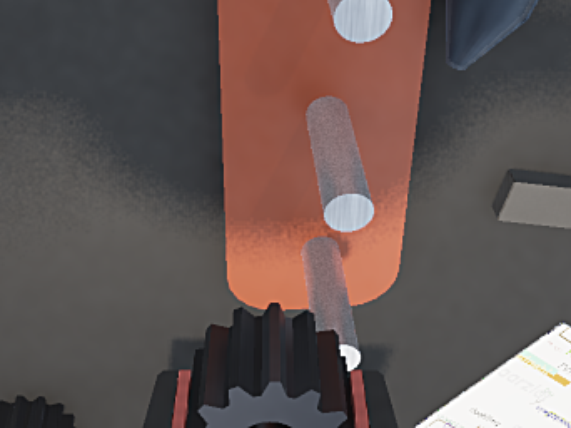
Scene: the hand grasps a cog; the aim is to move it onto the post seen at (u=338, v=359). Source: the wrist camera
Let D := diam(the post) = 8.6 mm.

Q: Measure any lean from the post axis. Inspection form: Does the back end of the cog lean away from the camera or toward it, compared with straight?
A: The back end leans 9° toward the camera.

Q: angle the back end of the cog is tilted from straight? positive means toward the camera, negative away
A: +9°

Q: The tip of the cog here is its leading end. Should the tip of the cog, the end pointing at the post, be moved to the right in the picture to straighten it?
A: No

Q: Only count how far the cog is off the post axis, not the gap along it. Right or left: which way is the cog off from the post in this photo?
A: It's off to the left.

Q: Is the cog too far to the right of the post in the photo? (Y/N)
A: N

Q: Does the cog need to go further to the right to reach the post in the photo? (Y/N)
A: Y

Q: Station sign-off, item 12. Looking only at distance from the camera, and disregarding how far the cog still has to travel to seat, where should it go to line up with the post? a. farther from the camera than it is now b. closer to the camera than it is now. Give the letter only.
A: a

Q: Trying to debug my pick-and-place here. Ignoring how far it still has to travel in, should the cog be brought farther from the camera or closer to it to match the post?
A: Farther

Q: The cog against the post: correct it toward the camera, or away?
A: away
